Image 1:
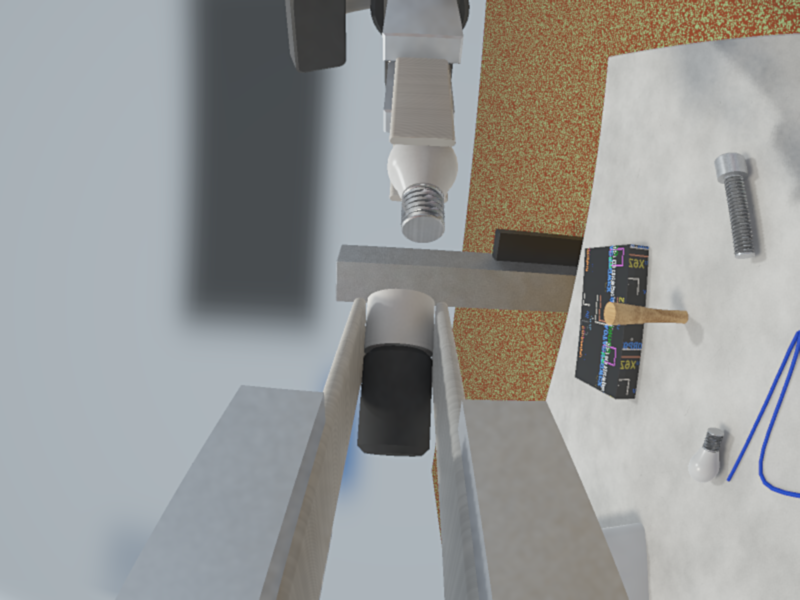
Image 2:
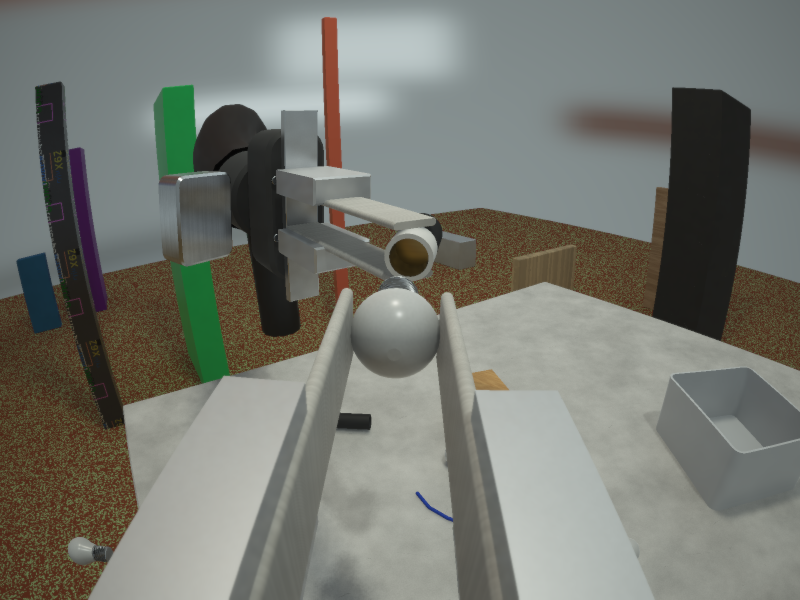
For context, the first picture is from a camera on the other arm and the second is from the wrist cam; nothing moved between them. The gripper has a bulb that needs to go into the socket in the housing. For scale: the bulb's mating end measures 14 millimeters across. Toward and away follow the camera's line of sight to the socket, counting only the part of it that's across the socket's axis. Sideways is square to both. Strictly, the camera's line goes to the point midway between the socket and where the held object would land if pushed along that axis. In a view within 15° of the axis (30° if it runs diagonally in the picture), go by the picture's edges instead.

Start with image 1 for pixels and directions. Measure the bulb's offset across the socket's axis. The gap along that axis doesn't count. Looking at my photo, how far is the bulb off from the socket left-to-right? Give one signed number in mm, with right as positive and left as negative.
+5 mm
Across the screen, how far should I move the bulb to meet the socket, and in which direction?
5 mm to the left
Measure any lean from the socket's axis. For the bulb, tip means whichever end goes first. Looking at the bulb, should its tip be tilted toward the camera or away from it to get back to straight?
away
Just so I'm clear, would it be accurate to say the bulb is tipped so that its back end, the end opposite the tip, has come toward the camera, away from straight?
No
